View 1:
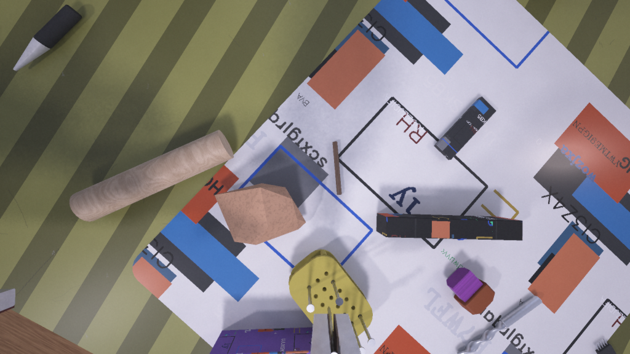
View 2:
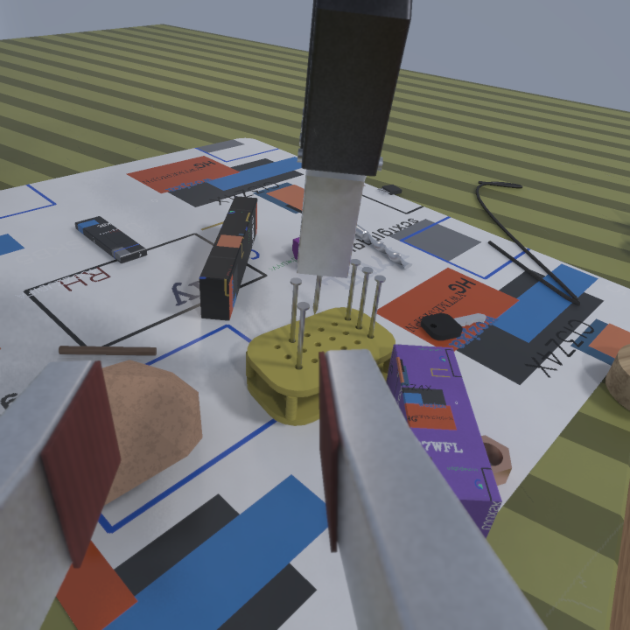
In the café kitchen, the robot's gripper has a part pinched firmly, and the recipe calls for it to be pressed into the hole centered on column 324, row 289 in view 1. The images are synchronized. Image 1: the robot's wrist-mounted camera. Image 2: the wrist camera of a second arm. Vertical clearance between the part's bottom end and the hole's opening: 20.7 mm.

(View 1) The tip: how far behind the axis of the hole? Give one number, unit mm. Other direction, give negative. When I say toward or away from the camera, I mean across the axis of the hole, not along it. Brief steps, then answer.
View 1: tip at (328, 306), hole at (324, 289)
View 2: tip at (314, 314), hole at (303, 350)
Let g be the gap along the axis, d the offset away from view 1's camera, and s the offset to the right in view 1
s ≈ 0.3 mm
In view 1 it looks 11.9 mm out along the axis: 0.39 g + 0.92 d = 11.9
In view 2 it looks 16.9 mm out along the axis: 0.78 g + 0.14 d + 0.61 s = 16.9
Solving: g = 20.7 mm, d = 4.2 mm
Answer: 4.2
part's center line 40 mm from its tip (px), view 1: (332, 341)
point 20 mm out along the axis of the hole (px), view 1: (327, 300)
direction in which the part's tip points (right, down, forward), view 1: [0.00, 0.00, 1.00]
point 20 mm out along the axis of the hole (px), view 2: (305, 316)
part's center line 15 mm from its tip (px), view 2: (318, 288)
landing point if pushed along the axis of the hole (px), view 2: (311, 349)
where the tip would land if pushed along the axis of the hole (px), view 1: (325, 294)
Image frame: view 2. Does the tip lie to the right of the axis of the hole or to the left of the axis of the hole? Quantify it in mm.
right, 4.0 mm
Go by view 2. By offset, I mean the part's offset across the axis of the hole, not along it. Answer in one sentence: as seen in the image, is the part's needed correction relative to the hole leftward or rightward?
Its needed correction is leftward.
